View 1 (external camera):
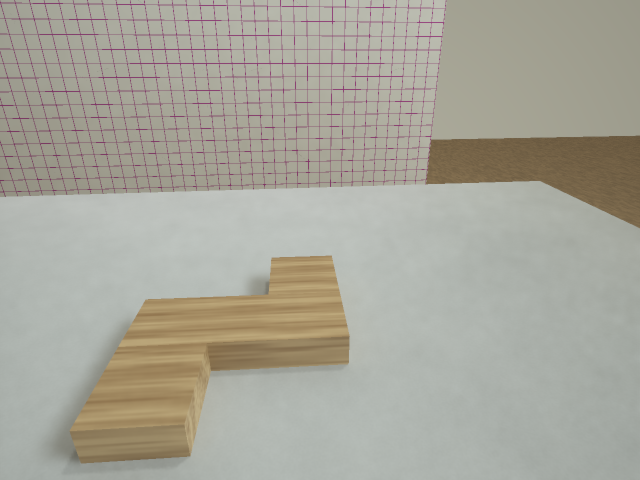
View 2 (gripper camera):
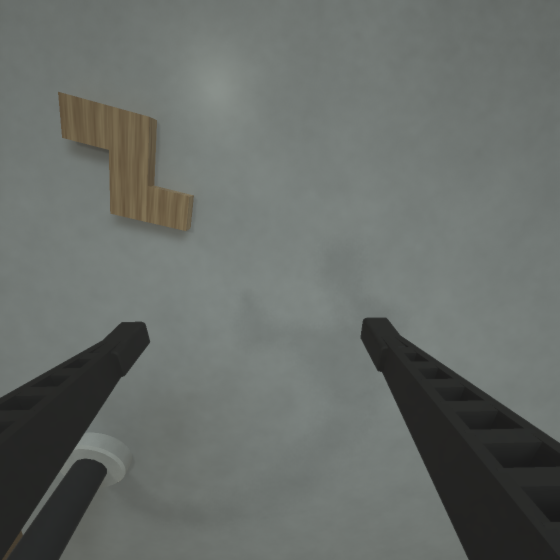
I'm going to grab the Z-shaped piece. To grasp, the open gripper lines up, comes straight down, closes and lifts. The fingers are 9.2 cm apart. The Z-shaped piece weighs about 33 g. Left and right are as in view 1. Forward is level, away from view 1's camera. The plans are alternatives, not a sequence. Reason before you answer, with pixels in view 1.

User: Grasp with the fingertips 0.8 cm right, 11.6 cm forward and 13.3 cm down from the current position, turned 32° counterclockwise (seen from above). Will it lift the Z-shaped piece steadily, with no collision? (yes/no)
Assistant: Open fingertips: (118, 296) and (263, 401)
Their height above the table: 0.8 cm
Way in: clear.
The fingers overlap it by 0.5 cm from their tips.
Width at the pads: 4.8 cm
Once gripped, the pads press on it about 20° from head-on.
Weight: about 33 g
Center of mass: (241, 330), 2.4 cm horizontally from the middle of where it's gripped
The pads can hold that.
Answer: yes

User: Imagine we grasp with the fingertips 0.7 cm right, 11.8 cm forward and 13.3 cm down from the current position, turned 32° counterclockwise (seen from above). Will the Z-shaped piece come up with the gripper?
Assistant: Open fingertips: (118, 294) and (261, 398)
Their height above the table: 0.7 cm
Way in: clear.
The fingers overlap it by 0.5 cm from their tips.
Width at the pads: 4.7 cm
Once gripped, the pads press on it about 20° from head-on.
Weight: about 33 g
Center of mass: (241, 330), 2.3 cm horizontally from the middle of where it's gripped
The pads can hold that.
Answer: Yes

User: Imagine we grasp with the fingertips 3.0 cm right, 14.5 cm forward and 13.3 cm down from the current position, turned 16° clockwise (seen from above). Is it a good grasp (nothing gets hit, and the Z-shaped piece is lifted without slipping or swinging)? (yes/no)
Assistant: Open fingertips: (259, 250) and (233, 372)
Their height above the table: 0.8 cm
Way in: clear.
The fingers overlap it by 0.5 cm from their tips.
Width at the pads: 2.9 cm
Once gripped, the pads press on it head-on.
Weight: about 33 g
Center of mass: (241, 330), 0.0 cm horizontally from the middle of where it's gripped
The pads can hold that.
Answer: yes
